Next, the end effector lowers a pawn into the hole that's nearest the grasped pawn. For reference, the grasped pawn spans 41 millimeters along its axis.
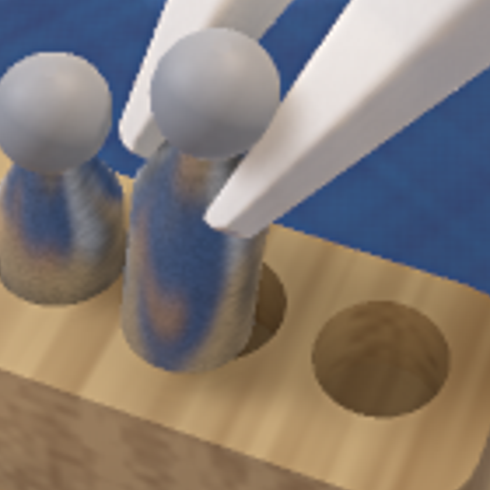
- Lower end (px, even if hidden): [186, 321]
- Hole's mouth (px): [218, 303]
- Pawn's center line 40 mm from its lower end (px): [220, 52]
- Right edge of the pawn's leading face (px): [247, 322]
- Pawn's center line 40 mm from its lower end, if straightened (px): [183, 61]
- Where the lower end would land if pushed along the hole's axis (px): [186, 337]

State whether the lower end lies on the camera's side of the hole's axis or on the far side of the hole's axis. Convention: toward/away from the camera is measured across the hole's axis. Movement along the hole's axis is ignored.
Camera's side

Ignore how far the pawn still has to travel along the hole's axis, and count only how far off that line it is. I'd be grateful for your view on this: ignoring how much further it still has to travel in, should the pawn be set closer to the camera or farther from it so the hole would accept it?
farther

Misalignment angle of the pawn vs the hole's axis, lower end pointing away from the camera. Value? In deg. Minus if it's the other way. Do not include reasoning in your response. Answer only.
-2
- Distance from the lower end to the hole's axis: 5.6 mm
